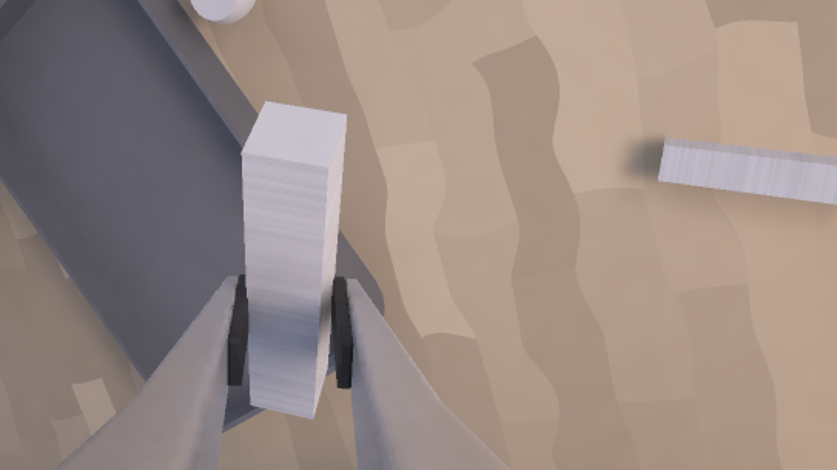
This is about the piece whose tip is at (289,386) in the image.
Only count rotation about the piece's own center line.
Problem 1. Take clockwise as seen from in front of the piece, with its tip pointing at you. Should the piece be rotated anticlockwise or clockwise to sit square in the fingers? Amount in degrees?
13° clockwise
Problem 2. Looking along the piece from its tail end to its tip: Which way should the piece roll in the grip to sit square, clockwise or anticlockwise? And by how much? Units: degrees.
13° anticlockwise
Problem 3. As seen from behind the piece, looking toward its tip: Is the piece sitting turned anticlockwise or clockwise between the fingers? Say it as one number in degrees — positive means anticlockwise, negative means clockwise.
-13
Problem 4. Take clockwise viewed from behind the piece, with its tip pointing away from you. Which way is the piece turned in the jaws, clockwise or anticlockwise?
clockwise
